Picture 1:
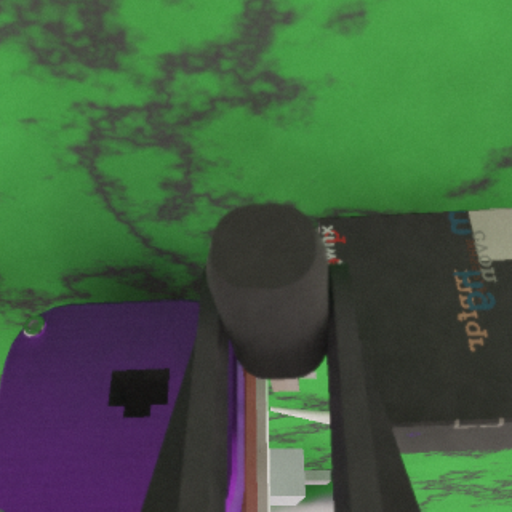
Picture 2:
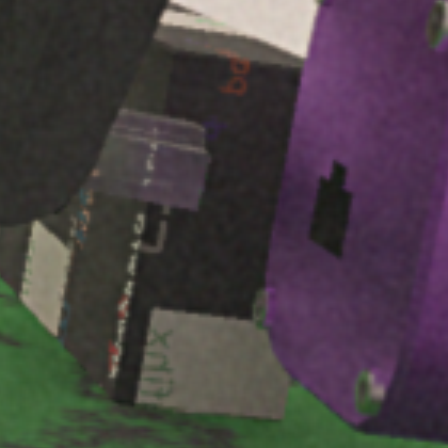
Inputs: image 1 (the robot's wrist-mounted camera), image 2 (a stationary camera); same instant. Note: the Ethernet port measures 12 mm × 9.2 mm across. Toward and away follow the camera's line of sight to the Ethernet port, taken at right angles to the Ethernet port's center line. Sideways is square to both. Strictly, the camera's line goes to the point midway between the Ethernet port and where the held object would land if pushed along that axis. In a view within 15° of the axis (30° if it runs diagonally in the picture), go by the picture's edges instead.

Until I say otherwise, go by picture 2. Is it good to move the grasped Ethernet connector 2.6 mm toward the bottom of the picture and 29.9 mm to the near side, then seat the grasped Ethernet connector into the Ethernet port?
Not yet. Swing the grasped Ethernet connector's tail end 2.6 deg toward the bottom of the picture and 2.1 deg to the far side, pivoting on its tip. Then make that move, and slide it straight in.
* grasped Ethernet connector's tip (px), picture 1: (285, 361)
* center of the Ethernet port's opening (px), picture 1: (139, 387)
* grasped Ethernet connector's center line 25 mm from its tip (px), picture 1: (277, 318)
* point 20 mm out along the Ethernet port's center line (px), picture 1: (118, 352)
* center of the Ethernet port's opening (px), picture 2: (330, 216)
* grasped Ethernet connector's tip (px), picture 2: (191, 173)
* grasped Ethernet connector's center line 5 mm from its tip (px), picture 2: (150, 165)
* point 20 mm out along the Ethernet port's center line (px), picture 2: (146, 191)
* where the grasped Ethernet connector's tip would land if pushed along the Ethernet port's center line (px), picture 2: (253, 181)
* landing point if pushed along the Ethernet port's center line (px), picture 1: (286, 373)
